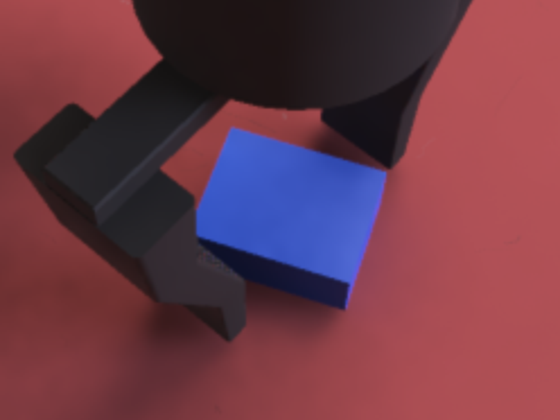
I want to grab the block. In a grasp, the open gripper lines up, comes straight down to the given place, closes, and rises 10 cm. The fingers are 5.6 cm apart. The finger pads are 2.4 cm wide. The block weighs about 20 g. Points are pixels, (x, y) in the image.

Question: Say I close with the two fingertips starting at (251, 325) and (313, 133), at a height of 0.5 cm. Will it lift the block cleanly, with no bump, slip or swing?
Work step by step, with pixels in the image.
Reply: Way in: clear.
The fingers overlap it by 1.2 cm from their tips.
Width at the pads: 3.1 cm
Once gripped, the pads press on it head-on.
Weight: about 20 g
Center of mass: (287, 218), 0.1 cm horizontally from the middle of where it's gripped
The pads can hold that.
Answer: Yes
